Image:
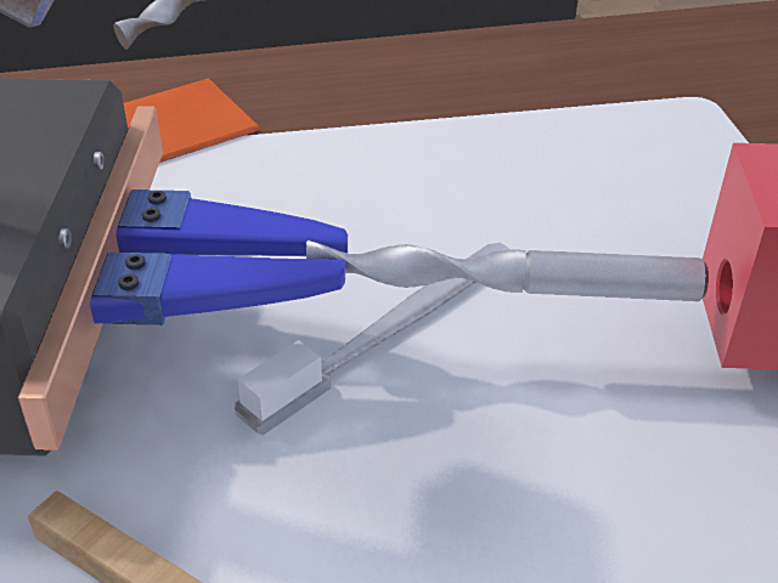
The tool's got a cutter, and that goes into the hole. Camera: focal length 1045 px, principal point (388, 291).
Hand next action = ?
Shift the cutter 1.7 mm toward the bottom of the picture and 1.0 mm further from the camera. Then slide it straight in.
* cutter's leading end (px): (703, 280)
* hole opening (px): (724, 287)
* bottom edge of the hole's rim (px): (723, 313)
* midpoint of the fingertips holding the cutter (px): (346, 258)
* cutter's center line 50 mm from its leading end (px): (513, 271)
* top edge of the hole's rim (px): (725, 261)
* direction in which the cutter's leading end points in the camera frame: [1.00, 0.05, -0.04]
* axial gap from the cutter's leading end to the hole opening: 5.6 mm
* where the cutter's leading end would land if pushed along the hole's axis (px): (725, 280)
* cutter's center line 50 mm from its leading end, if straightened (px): (513, 273)
